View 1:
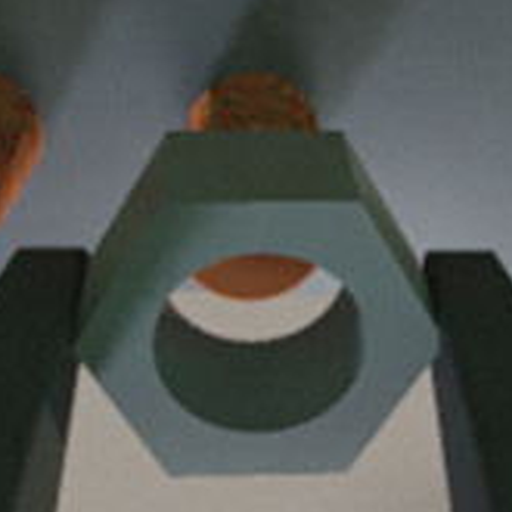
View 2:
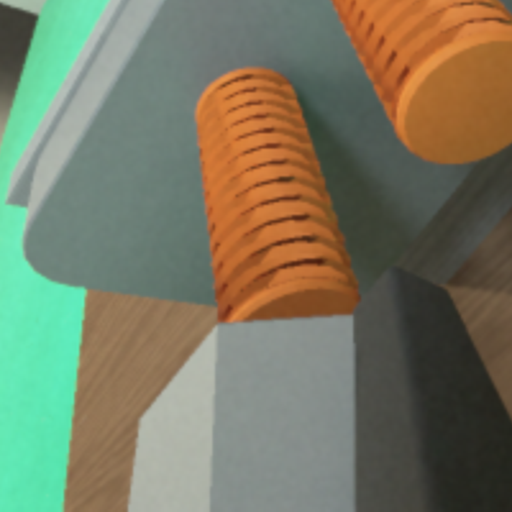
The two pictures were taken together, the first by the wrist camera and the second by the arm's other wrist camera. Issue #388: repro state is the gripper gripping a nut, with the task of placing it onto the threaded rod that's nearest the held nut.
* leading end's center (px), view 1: (253, 260)

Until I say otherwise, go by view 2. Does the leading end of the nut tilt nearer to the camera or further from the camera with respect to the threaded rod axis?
further

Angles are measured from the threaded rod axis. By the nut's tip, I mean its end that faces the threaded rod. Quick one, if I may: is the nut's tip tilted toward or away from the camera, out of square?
Away
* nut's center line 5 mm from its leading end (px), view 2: (303, 470)
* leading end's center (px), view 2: (298, 403)
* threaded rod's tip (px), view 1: (248, 227)
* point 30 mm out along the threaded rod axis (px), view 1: (241, 372)
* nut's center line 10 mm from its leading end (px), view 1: (258, 321)
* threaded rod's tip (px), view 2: (295, 335)
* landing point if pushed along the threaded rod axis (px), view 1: (254, 237)

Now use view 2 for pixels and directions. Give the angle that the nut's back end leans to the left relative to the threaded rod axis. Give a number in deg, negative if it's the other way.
9

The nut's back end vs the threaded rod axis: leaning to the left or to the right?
left
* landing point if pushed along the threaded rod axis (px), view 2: (285, 337)
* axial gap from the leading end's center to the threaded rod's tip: 5.8 mm

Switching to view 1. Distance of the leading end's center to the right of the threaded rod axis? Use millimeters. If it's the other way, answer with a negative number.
0.5
